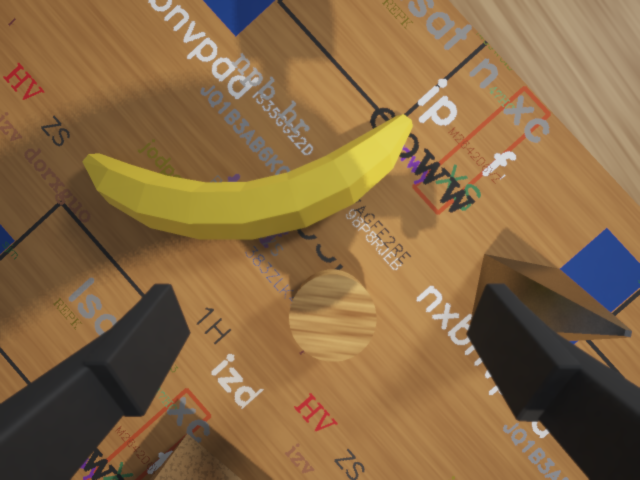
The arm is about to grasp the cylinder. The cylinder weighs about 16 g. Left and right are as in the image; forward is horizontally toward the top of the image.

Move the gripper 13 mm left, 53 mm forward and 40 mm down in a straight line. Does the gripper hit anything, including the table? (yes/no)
yes
